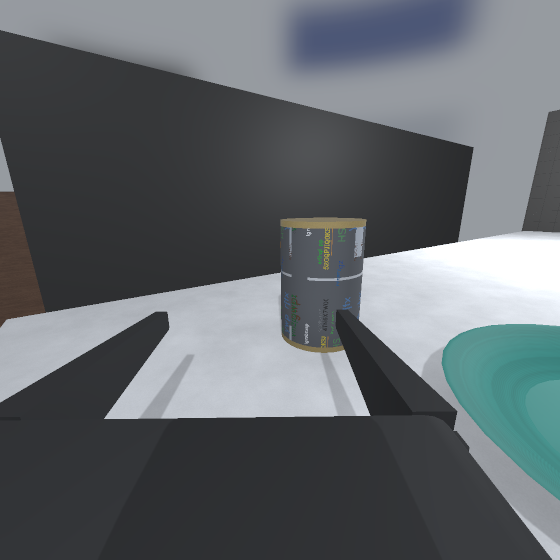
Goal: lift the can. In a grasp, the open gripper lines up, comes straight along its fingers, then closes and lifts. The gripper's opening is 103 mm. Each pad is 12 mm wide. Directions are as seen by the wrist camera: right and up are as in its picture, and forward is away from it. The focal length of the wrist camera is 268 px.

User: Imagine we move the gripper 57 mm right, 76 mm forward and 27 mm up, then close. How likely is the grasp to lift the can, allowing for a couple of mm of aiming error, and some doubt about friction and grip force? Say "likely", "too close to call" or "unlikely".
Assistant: likely
